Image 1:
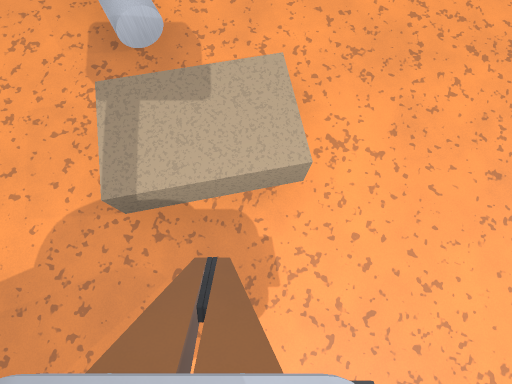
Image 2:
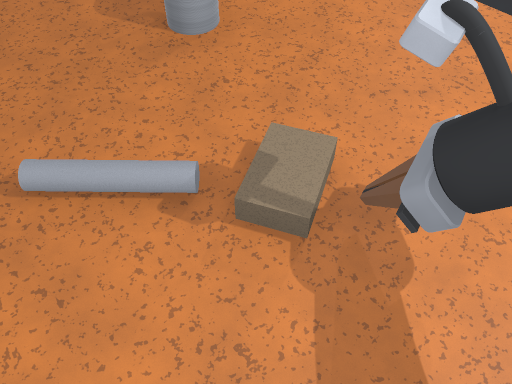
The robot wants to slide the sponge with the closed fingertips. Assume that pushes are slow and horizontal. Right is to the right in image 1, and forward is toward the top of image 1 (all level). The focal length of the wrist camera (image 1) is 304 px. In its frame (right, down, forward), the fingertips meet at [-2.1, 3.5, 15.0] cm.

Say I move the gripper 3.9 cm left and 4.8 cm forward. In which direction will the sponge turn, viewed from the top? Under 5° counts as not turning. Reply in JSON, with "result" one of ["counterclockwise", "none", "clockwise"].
{"result": "clockwise"}

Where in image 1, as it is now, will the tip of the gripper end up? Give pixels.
[144, 172]

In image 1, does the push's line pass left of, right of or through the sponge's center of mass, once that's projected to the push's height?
Left of it
